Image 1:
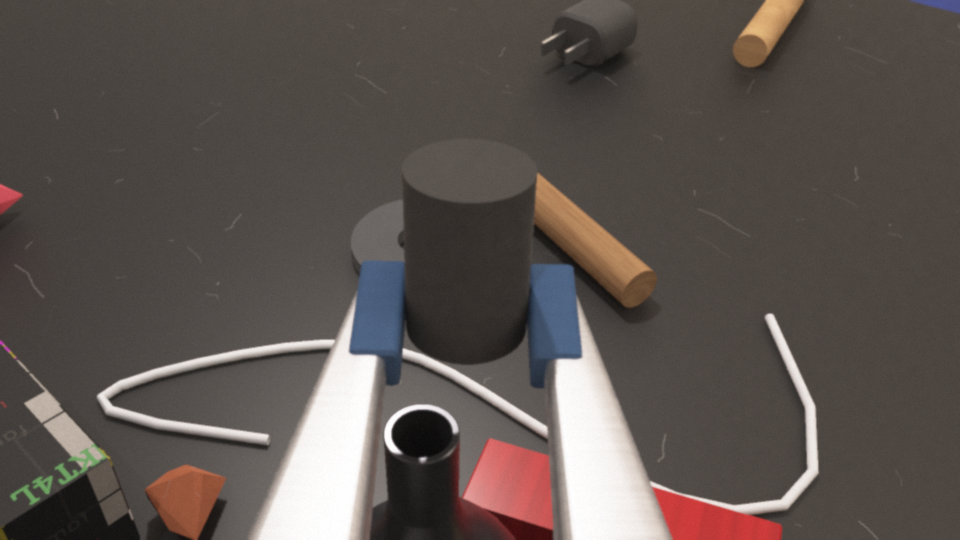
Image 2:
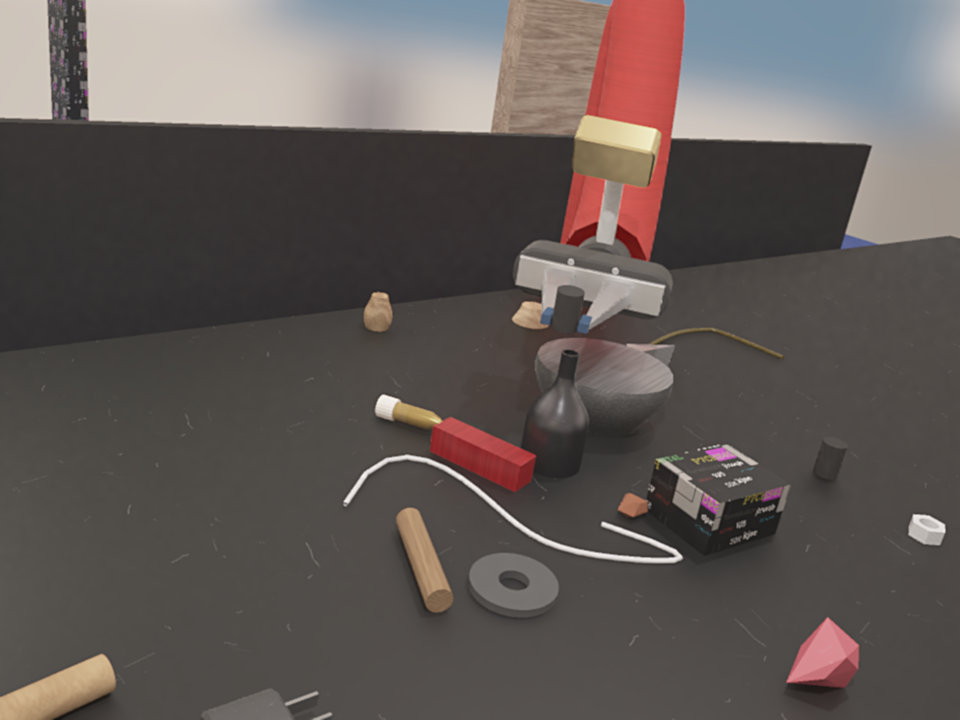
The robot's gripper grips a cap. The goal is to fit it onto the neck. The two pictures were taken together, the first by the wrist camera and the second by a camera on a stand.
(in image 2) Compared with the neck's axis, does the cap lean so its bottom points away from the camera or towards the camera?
Away
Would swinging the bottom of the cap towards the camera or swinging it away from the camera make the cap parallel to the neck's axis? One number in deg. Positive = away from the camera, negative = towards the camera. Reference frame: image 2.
-5
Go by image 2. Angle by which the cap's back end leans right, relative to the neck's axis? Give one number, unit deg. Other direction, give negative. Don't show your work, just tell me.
-1
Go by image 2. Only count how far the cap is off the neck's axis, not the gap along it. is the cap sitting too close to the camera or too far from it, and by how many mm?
too close to the camera, 4.6 mm
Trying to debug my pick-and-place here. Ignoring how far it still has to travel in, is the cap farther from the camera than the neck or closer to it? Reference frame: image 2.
Closer
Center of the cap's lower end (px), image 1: (466, 327)
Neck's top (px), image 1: (421, 432)
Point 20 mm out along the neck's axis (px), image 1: (419, 340)
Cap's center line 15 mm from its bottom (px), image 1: (468, 241)
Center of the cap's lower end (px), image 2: (564, 327)
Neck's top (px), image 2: (570, 352)
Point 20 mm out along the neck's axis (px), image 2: (576, 324)
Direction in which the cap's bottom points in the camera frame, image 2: [-0.12, 0.88, 0.46]
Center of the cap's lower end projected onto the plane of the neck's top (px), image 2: (559, 353)
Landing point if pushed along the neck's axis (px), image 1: (464, 407)
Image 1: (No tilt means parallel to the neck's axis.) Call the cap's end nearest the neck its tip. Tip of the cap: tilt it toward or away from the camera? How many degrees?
Away, 5°
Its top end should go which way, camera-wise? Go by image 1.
Toward the camera.
